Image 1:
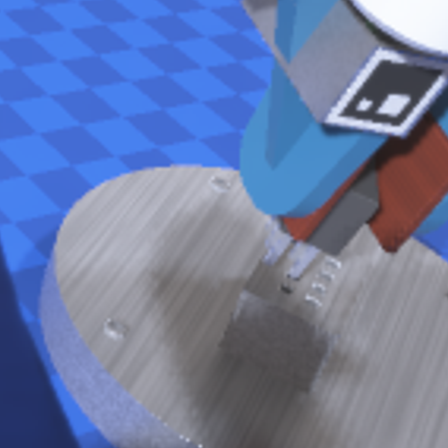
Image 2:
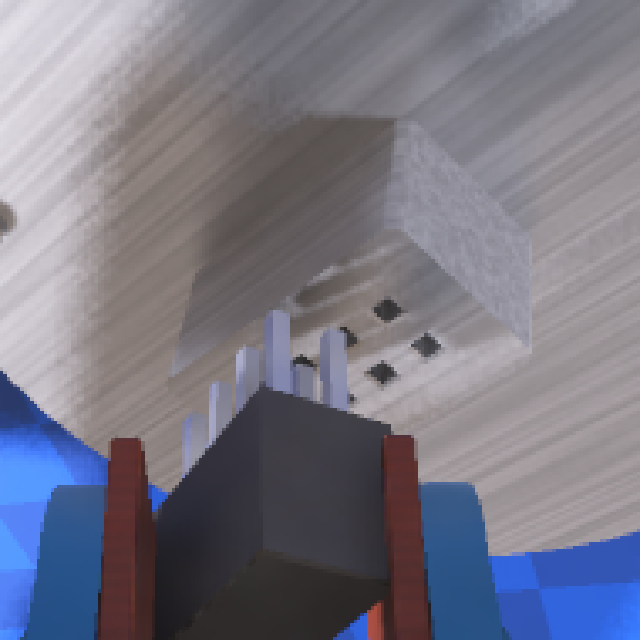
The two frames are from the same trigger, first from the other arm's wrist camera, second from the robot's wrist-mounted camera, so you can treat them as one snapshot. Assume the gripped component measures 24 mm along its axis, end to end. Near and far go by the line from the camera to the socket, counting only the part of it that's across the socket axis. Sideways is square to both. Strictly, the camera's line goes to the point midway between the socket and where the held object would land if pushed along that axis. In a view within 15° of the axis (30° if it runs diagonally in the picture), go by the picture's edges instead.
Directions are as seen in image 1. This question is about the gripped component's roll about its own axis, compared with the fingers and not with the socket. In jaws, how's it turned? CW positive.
+28°

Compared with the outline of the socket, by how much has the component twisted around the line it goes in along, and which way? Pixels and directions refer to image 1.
Anticlockwise, 16°.

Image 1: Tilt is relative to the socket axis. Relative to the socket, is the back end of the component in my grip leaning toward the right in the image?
Yes

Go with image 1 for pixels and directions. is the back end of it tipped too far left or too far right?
right

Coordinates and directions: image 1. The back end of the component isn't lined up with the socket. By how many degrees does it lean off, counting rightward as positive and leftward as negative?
+11°

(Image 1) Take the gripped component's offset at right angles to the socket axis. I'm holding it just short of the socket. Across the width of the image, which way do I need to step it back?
To the right.
